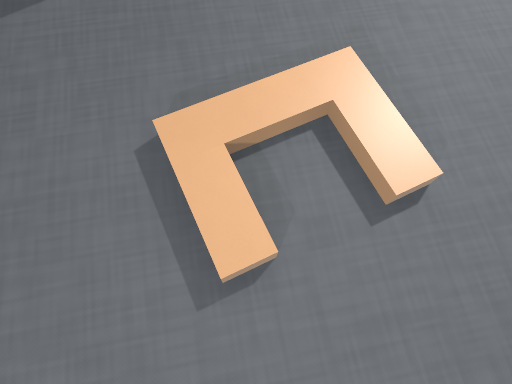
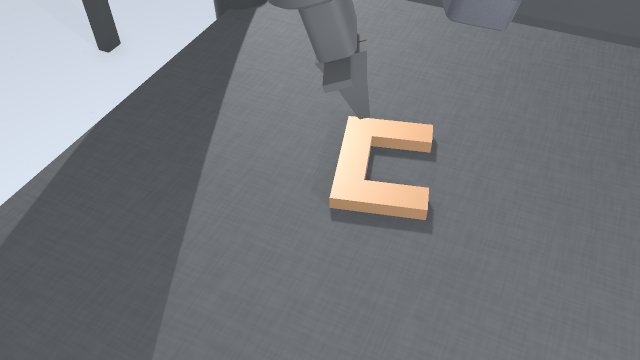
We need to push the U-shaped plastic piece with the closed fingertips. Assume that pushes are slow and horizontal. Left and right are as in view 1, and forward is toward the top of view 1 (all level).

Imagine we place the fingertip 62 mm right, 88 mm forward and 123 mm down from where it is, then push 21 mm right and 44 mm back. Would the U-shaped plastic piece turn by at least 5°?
Yes
